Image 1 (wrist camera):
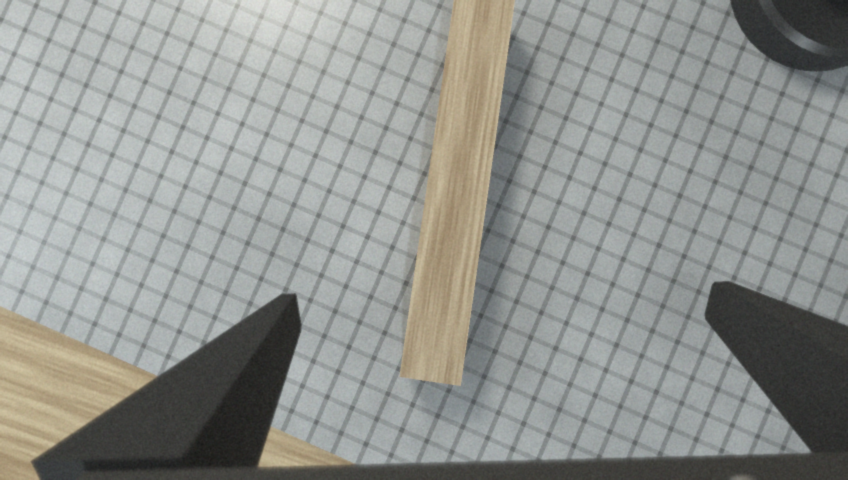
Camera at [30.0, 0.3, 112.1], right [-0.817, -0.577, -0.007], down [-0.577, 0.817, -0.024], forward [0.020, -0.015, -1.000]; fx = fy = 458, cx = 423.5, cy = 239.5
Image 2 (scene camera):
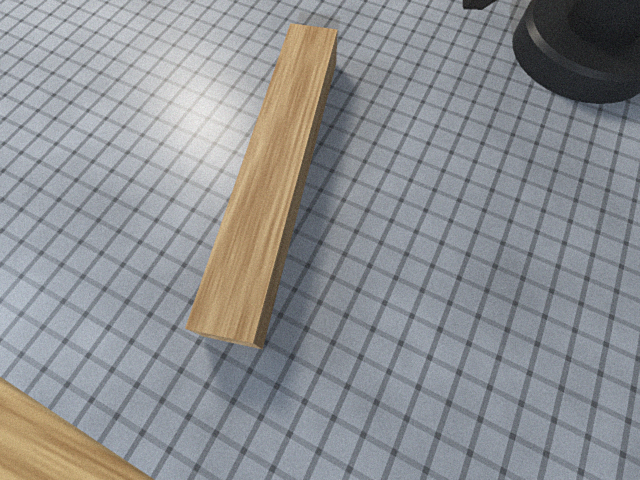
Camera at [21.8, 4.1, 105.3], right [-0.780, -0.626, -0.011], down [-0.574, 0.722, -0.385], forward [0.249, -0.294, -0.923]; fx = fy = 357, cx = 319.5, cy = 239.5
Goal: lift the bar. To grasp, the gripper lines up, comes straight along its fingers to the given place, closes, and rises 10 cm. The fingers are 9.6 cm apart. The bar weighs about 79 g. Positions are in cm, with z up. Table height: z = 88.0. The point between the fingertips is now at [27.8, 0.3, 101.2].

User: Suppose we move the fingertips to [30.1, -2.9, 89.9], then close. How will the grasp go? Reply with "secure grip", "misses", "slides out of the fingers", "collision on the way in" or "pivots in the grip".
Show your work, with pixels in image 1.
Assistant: Open fingertips: [365, 199] and [564, 193]
Their height above the table: 1.9 cm
Way in: clear.
The fingers overlap it by 0.8 cm from their tips.
Width at the pads: 3.0 cm
Once gripped, the pads press on it about 10° from head-on.
Weight: about 79 g
Center of mass: [456, 189]
The pads can hold that.
Answer: secure grip

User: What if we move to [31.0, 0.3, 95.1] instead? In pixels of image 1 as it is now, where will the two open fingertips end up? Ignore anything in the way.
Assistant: [277, 240] and [535, 232]

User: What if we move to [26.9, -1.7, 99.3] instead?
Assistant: [387, 261] and [734, 251]

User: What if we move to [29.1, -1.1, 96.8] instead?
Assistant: [329, 236] and [618, 228]

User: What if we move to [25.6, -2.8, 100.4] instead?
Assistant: [449, 257] and [830, 246]

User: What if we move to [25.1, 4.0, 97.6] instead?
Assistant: [332, 442] and [640, 434]

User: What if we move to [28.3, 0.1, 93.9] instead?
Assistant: [344, 274] and [586, 267]

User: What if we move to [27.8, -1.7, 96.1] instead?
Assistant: [374, 243] and [650, 235]

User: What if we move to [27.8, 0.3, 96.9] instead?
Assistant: [335, 293] and [627, 285]
